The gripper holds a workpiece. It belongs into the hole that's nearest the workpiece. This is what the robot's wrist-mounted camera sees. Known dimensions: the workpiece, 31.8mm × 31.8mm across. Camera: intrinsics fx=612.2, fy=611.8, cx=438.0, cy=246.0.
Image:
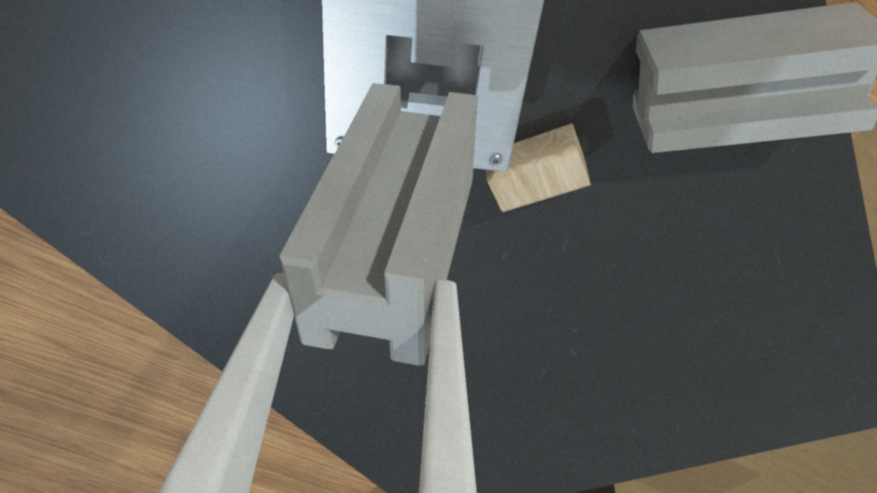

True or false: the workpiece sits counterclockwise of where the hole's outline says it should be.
True.

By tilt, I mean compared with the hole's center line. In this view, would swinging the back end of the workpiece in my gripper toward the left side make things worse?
Yes

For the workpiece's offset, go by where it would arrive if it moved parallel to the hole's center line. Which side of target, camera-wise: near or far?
Far.

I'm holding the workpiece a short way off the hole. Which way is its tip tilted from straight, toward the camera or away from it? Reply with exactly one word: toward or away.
toward
